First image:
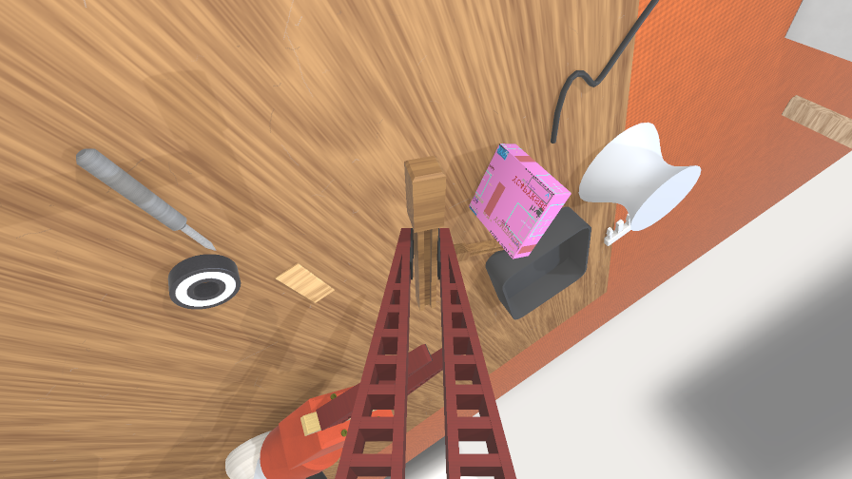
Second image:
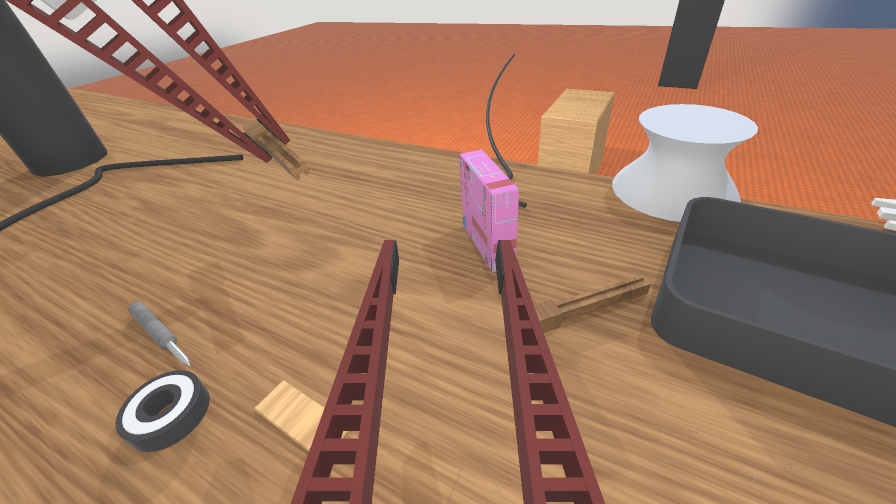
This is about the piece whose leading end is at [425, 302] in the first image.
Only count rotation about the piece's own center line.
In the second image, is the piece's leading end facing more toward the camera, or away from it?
toward
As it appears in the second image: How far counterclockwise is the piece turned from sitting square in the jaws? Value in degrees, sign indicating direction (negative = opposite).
-16
